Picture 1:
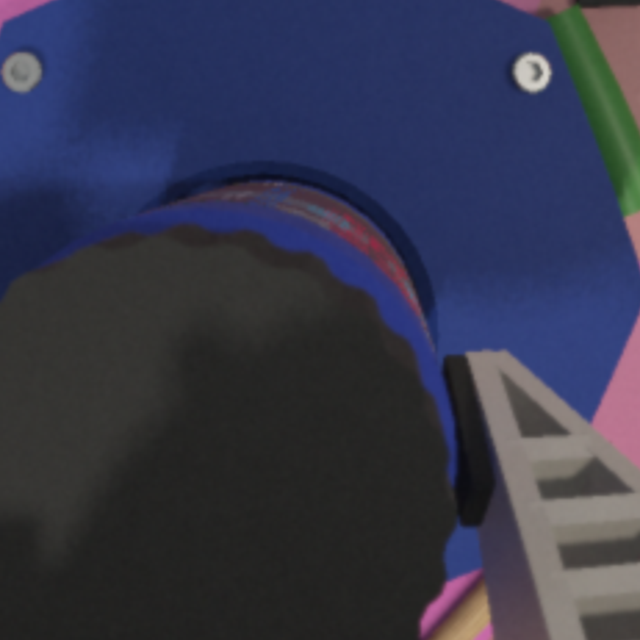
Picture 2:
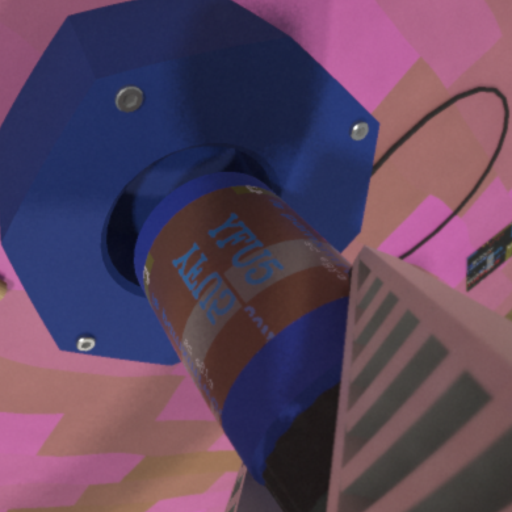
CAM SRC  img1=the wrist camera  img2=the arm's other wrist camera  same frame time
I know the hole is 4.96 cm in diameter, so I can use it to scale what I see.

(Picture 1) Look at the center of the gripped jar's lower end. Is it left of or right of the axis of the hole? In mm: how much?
right, 0.9 mm
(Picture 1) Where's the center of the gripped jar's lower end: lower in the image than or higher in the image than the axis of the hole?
higher
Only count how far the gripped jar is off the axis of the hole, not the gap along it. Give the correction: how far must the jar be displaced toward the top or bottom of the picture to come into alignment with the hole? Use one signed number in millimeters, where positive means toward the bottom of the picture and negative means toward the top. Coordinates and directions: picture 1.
+2.3 mm
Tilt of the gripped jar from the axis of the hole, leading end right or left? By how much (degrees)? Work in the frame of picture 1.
right, 6°
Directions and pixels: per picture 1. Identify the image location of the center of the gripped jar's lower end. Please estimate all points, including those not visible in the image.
x=269, y=328
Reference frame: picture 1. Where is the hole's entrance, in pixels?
x=262, y=338
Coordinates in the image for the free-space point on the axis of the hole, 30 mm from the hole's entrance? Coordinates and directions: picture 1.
x=266, y=385
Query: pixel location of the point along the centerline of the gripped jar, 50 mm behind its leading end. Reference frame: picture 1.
x=222, y=419
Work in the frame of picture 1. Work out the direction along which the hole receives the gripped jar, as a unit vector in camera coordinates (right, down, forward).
[0.03, -0.04, 1.00]
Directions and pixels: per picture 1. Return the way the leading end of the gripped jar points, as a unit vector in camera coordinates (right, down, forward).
[0.14, -0.04, 0.99]
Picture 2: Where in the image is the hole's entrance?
x=196, y=229
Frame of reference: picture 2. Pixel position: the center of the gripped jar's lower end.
x=208, y=241
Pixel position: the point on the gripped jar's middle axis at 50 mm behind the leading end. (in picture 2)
x=310, y=370
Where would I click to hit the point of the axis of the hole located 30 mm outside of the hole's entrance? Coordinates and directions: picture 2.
x=243, y=307
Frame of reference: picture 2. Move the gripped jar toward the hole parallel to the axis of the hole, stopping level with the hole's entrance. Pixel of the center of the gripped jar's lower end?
x=202, y=232
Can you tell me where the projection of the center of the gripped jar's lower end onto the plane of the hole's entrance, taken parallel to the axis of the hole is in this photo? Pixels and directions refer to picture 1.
x=268, y=323
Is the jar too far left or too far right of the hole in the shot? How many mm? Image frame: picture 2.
Right, 1.2 mm
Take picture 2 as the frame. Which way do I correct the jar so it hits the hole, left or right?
left
